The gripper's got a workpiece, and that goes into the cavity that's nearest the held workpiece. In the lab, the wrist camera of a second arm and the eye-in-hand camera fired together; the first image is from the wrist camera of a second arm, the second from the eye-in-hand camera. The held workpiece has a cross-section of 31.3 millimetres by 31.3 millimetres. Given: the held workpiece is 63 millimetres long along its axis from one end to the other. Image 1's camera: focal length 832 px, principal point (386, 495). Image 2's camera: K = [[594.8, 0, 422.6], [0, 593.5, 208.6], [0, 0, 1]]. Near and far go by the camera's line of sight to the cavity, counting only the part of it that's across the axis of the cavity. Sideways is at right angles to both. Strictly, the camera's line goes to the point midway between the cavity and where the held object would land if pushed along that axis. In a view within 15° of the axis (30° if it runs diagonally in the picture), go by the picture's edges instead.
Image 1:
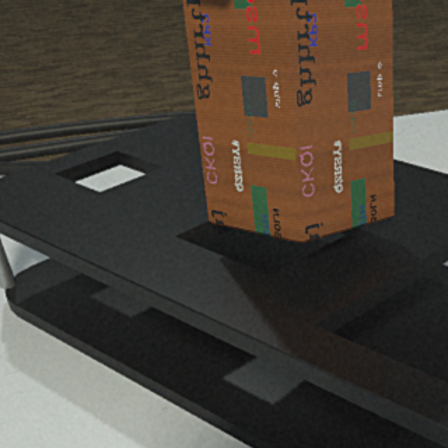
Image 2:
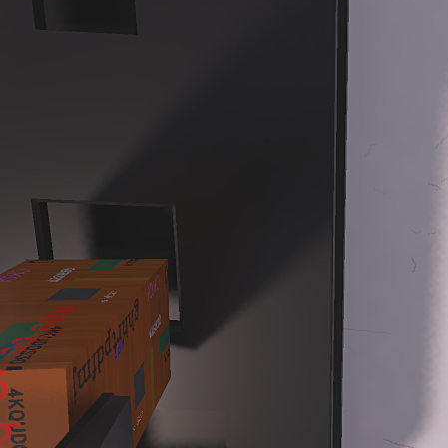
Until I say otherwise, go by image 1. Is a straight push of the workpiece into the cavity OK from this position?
Not yet. Swing the workpiece's tail end 2° left and 11° toward the camera, pivoting on its tip. Move the workpiece 7.8 mm left and 8.9 mm away from the camera. Then guide it straight in.
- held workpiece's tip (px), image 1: (302, 221)
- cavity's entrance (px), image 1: (271, 229)
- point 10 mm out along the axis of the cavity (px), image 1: (266, 190)
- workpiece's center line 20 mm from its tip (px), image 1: (296, 131)
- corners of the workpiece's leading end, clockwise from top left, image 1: (213, 223), (302, 202), (390, 218), (301, 243)
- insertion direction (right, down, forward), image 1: [0.03, 0.74, 0.67]
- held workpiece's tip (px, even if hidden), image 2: (102, 319)
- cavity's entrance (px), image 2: (109, 267)
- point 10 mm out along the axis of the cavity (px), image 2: (88, 282)
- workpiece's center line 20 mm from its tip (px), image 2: (71, 352)
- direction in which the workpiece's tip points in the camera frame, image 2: [-0.19, -0.17, 0.97]
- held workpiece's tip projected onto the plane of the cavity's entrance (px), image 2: (112, 310)
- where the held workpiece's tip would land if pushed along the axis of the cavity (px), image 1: (304, 242)
